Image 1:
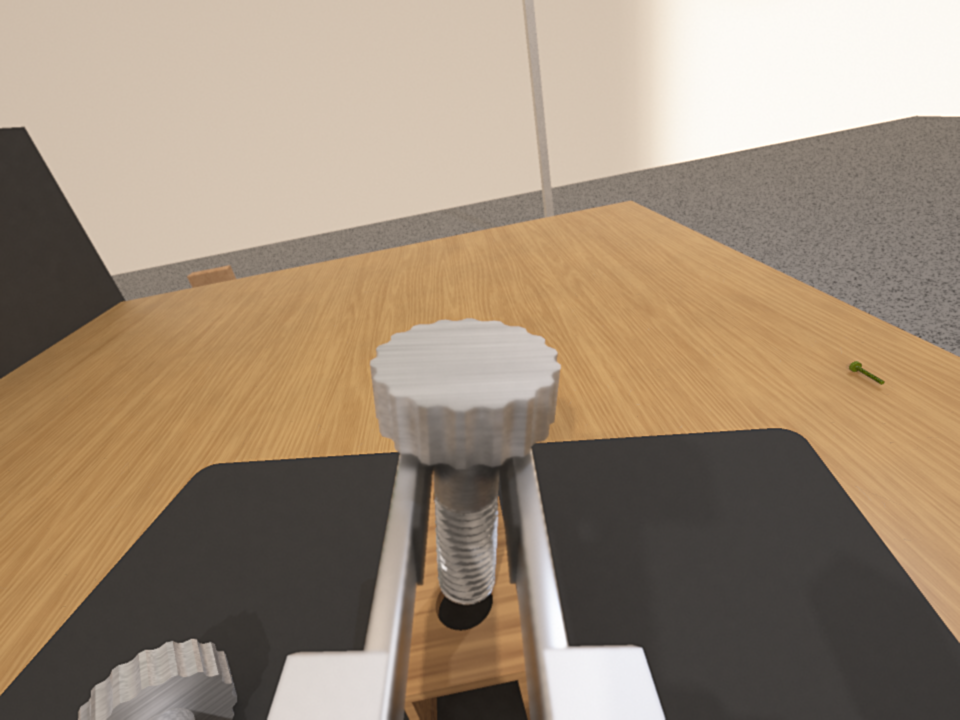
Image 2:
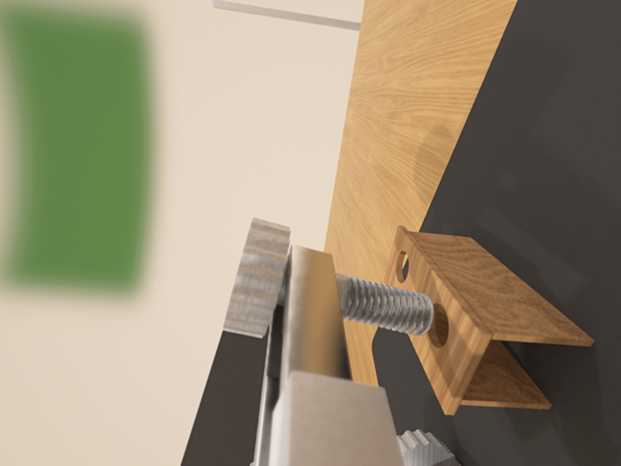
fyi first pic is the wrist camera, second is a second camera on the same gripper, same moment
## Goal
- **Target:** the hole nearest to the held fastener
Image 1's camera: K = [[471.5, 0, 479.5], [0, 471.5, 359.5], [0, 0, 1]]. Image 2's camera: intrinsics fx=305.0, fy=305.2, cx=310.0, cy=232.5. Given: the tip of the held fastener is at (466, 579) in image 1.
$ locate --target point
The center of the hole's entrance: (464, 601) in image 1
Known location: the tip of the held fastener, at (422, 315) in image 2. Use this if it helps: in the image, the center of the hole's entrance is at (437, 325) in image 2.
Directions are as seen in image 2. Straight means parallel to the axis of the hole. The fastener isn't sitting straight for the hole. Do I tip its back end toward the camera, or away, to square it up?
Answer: Away
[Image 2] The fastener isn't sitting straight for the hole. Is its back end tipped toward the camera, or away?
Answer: Toward
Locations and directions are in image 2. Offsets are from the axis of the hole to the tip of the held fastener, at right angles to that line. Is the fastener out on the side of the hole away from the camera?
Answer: Yes
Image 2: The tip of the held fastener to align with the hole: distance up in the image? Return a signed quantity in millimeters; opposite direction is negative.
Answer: -4
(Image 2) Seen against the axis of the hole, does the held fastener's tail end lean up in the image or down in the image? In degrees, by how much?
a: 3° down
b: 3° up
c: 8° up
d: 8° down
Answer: c
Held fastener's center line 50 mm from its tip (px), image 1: (466, 469)
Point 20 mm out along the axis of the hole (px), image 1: (452, 564)
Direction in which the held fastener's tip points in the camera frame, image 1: [-0.01, 0.87, 0.48]
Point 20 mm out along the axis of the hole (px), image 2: (395, 322)
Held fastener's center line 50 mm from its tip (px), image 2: (322, 291)
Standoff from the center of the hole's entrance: 6 mm
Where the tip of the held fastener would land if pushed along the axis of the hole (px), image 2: (435, 316)
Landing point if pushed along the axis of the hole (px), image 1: (470, 591)
